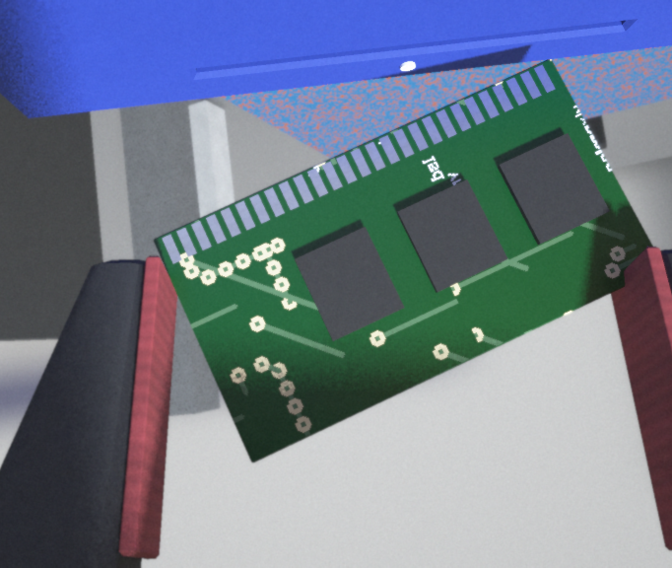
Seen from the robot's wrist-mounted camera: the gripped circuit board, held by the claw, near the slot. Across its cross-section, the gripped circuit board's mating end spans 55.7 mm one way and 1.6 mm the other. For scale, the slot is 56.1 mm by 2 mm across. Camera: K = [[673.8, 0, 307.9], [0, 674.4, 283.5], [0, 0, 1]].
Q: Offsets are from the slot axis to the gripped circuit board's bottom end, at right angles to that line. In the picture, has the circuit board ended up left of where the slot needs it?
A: Yes
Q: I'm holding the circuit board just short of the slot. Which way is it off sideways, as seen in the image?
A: Left.
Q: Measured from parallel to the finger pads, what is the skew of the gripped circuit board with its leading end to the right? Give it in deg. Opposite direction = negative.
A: -24
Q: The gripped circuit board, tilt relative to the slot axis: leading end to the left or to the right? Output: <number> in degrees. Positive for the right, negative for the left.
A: -18
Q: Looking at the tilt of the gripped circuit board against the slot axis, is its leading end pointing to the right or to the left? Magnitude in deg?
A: Left, 18°
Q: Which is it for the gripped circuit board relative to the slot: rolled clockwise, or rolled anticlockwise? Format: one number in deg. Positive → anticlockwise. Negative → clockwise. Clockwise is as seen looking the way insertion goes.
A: 1
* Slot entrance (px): (413, 49)
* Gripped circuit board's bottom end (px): (354, 149)
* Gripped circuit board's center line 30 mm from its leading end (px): (459, 363)
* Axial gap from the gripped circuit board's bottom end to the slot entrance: 1.20 cm
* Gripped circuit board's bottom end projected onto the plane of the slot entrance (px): (342, 59)
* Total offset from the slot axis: 0.92 cm
